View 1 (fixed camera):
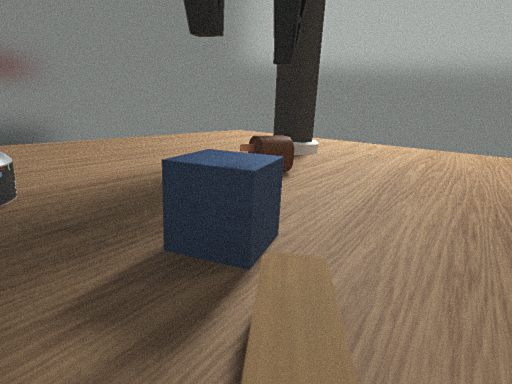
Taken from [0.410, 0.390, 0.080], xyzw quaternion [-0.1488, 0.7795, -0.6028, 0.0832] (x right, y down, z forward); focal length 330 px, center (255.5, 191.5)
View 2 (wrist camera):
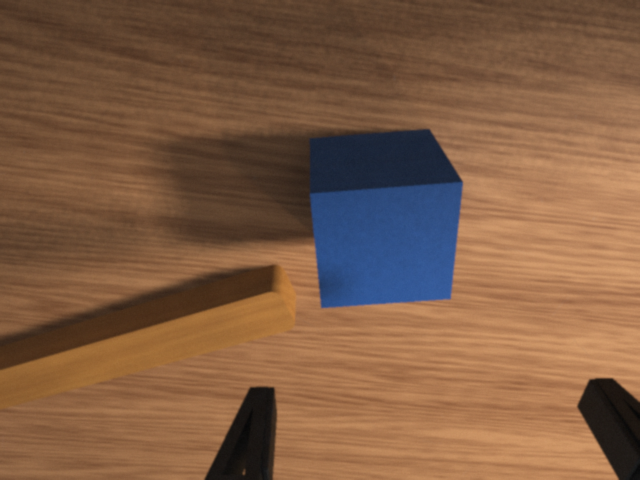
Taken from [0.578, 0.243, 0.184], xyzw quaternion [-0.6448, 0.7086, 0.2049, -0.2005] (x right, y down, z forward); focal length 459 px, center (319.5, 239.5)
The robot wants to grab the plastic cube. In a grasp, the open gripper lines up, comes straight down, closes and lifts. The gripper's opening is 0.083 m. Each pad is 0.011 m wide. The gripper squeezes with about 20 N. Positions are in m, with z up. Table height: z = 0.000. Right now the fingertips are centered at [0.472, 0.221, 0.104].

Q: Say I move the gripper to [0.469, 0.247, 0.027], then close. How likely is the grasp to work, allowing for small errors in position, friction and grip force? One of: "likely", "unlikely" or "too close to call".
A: unlikely

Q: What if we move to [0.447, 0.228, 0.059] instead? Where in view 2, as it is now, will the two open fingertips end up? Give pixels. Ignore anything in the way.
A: [274, 344] and [491, 339]

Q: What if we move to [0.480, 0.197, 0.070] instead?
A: [353, 288] and [611, 282]

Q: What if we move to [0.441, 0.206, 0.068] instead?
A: [334, 368] and [556, 363]
